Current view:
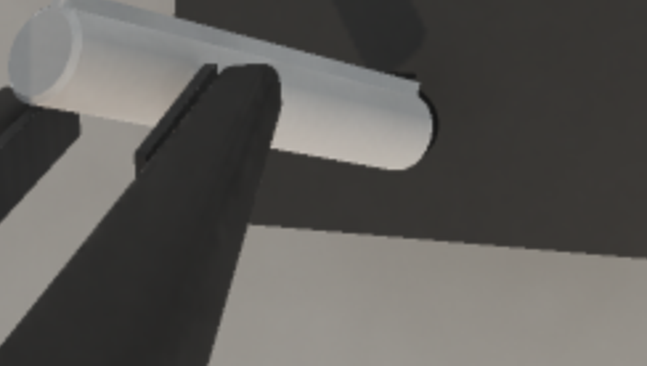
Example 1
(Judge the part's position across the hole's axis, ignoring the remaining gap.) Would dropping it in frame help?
Yes

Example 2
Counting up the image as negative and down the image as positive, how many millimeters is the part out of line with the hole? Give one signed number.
-1 mm

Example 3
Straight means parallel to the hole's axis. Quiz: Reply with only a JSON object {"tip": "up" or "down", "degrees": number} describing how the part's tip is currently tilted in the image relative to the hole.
{"tip": "down", "degrees": 23.6}

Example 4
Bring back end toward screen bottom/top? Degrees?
Toward screen bottom, 23.6°

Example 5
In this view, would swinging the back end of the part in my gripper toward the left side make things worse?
Yes

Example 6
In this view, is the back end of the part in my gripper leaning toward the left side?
Yes

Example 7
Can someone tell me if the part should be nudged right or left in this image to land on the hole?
It should be nudged left.
